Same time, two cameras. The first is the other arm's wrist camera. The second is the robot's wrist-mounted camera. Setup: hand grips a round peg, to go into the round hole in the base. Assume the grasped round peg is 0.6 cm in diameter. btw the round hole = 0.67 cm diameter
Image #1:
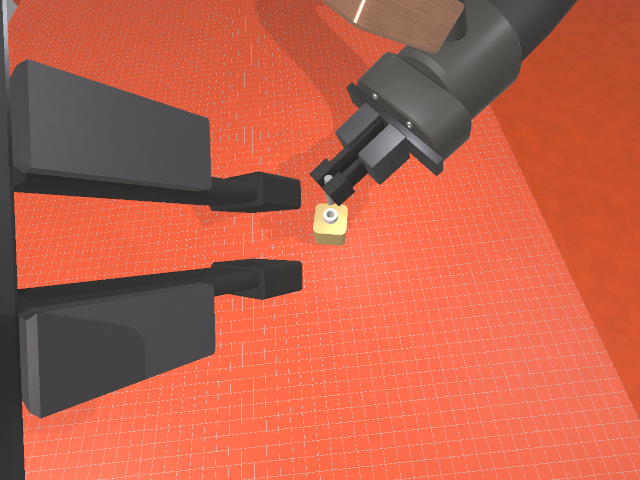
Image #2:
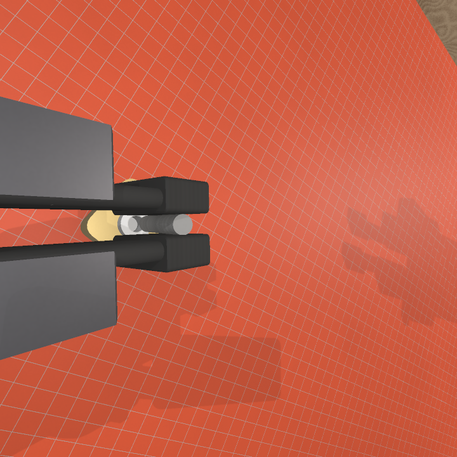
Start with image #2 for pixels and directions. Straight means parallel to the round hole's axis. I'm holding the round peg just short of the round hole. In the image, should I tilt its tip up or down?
Down
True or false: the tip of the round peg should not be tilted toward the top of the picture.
True
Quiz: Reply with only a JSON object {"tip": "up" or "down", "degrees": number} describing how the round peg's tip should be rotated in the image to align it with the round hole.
{"tip": "down", "degrees": 1.9}
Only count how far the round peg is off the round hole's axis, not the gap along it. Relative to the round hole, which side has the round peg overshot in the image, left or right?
Left
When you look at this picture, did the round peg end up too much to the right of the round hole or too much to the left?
left
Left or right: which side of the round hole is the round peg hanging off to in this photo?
left
